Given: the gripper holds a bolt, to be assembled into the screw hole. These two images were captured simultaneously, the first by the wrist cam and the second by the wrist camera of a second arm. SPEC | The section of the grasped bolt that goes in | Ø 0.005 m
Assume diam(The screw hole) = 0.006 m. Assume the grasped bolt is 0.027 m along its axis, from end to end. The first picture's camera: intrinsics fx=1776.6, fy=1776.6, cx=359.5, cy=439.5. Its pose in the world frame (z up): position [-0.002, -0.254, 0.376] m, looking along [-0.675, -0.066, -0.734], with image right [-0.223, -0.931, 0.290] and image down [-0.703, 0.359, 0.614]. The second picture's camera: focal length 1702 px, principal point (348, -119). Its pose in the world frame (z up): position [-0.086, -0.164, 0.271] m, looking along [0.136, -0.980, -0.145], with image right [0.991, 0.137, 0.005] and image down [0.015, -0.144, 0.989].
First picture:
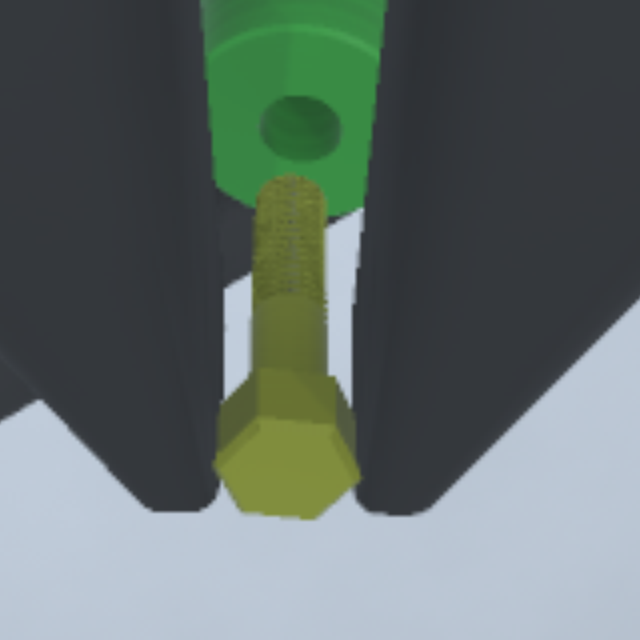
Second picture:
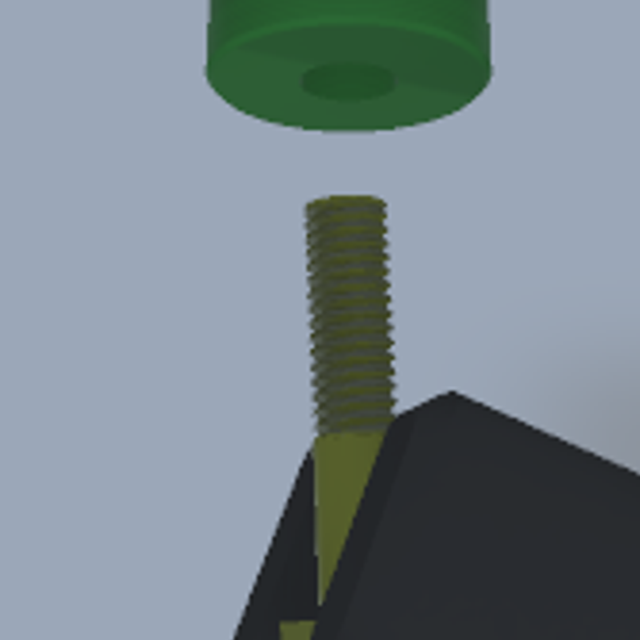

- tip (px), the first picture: (290, 202)
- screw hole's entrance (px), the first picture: (300, 129)
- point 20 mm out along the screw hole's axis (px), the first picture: (276, 323)
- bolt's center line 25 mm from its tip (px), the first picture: (287, 452)
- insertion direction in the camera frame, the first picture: [0.05, -0.74, 0.67]
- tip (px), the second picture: (345, 204)
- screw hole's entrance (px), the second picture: (348, 82)
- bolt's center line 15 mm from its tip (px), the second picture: (358, 475)
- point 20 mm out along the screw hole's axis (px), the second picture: (348, 420)
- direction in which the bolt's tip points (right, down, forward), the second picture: [-0.05, -0.91, 0.41]
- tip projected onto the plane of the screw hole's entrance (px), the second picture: (345, 80)
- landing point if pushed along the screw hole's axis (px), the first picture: (299, 132)
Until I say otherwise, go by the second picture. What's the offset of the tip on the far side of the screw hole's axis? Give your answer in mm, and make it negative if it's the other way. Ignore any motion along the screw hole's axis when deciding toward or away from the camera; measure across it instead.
-0.2
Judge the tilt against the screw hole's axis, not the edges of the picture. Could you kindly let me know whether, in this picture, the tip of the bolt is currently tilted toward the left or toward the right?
The tip is tilted toward the left.
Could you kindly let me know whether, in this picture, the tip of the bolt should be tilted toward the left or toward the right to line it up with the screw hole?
The tip should be tilted toward the right.
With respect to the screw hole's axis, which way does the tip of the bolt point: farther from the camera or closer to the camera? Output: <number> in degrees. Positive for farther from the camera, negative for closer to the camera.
-6
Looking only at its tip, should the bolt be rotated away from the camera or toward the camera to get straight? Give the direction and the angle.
Away from the camera, 6°
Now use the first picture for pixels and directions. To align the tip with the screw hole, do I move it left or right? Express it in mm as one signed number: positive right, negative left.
0.1
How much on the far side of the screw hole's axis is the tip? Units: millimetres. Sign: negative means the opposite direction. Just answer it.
0.3
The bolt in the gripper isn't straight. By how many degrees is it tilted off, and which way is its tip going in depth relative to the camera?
5°, tip away from the camera
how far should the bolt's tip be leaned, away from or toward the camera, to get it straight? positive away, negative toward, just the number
-5°
